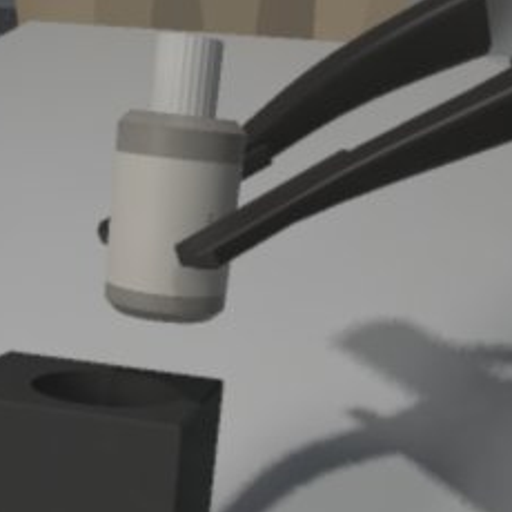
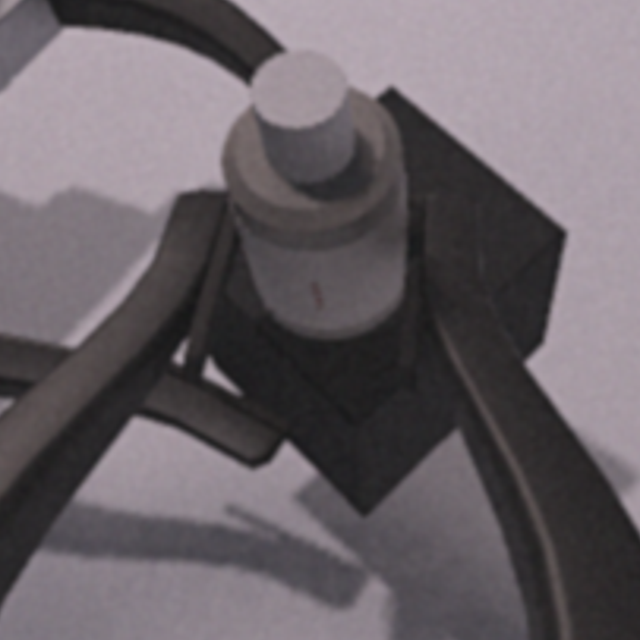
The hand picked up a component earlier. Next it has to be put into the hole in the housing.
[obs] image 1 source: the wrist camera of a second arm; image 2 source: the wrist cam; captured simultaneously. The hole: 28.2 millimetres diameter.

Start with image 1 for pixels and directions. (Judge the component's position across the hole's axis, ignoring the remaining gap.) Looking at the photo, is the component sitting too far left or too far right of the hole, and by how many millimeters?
Too far right, 9 mm

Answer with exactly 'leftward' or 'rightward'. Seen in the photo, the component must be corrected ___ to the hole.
leftward

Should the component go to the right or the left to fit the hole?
It should go to the left.

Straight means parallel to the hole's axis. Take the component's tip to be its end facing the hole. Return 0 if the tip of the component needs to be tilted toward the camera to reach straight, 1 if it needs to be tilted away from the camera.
0

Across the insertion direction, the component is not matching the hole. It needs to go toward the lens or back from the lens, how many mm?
Toward the lens, 4 mm.

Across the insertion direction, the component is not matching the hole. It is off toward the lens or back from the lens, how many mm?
Back from the lens, 4 mm.

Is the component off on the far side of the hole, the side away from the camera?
Yes
